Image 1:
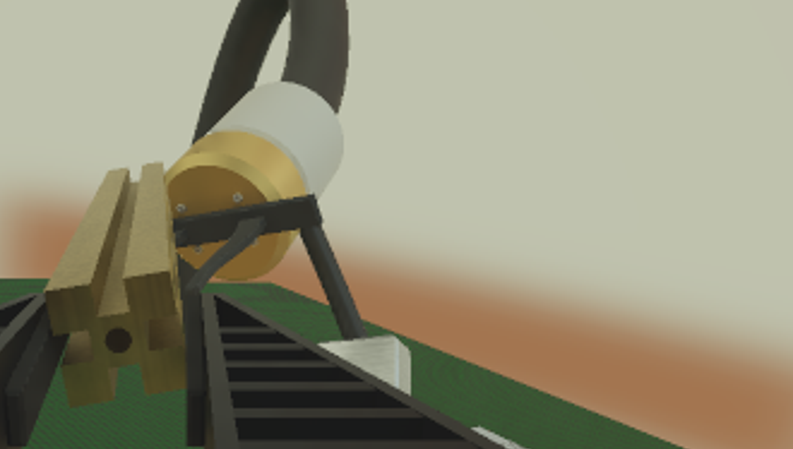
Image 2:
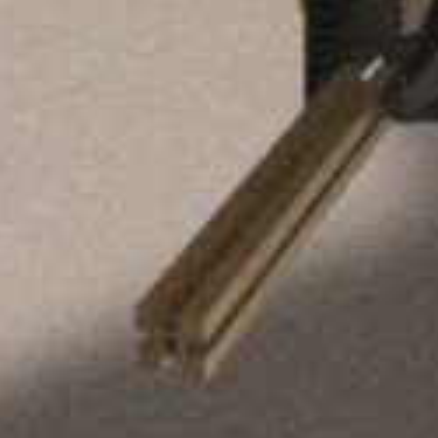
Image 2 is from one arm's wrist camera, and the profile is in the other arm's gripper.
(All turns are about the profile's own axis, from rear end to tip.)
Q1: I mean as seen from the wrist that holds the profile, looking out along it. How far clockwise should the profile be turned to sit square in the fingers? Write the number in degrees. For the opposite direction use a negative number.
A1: 9

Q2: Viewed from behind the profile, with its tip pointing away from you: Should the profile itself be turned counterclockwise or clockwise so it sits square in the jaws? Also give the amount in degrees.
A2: 9 deg clockwise

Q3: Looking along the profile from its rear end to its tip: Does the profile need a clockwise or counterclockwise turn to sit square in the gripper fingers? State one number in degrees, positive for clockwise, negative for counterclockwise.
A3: 9
